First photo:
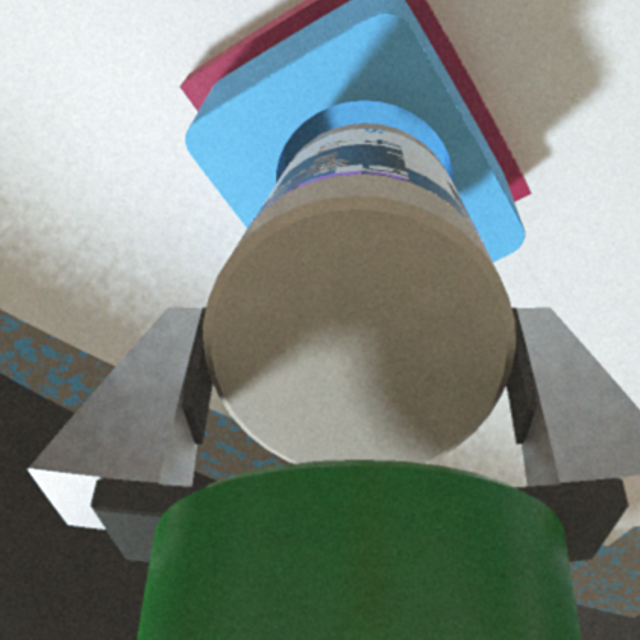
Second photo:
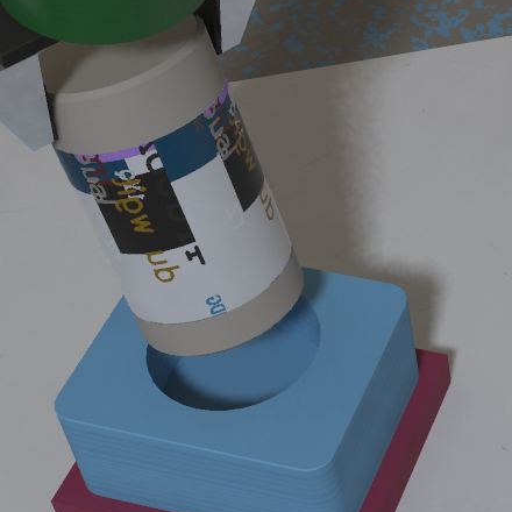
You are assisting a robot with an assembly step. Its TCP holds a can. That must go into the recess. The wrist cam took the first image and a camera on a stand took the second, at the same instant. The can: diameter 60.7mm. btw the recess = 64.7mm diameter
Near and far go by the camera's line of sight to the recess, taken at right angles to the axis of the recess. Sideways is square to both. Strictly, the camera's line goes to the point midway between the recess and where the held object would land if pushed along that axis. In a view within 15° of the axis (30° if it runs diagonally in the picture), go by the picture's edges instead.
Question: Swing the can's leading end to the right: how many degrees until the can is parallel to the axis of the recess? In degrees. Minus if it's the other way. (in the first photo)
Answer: -0.8
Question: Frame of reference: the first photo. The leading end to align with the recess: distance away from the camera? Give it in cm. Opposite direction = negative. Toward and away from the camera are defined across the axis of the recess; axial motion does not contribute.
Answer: 0.00
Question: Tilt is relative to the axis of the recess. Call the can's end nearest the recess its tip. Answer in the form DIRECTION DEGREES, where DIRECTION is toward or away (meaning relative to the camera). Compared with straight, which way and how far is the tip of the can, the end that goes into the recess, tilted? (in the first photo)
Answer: away 15.2
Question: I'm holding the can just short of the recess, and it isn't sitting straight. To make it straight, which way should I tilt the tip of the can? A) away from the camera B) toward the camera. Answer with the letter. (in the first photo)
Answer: B
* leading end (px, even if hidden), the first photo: (365, 211)
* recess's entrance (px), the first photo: (364, 184)
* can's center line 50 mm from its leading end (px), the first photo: (363, 258)
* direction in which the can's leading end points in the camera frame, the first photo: [0.02, -0.24, 0.97]
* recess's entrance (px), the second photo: (233, 342)
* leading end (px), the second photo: (225, 305)
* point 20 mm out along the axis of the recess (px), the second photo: (223, 306)
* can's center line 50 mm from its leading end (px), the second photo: (176, 193)
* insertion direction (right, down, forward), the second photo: [0.02, 0.71, 0.70]
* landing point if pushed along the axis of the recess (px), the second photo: (235, 341)
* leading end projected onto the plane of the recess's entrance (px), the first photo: (365, 184)
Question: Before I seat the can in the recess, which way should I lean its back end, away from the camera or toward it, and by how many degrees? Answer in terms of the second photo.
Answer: Toward the camera, by 13.7 degrees.
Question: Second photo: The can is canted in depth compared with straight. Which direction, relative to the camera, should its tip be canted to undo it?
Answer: Away from the camera
